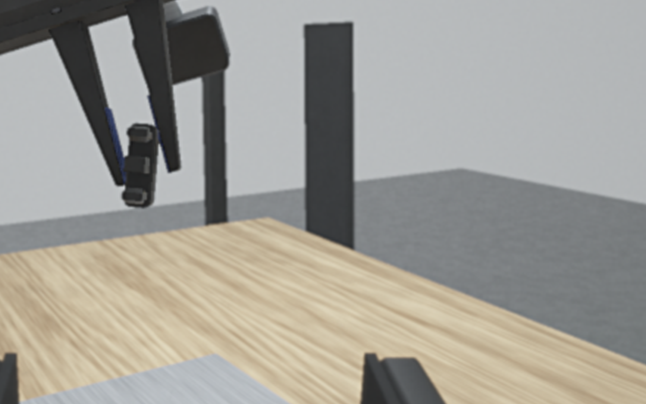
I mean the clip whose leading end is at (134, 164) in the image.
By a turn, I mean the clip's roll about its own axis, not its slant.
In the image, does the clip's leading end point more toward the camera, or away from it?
toward

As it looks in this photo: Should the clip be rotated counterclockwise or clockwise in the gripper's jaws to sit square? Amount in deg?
20 degrees counterclockwise

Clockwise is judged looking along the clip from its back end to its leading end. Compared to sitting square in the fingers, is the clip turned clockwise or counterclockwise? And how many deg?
20 degrees counterclockwise

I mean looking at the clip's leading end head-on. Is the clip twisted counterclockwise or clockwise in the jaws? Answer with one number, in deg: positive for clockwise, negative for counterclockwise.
20
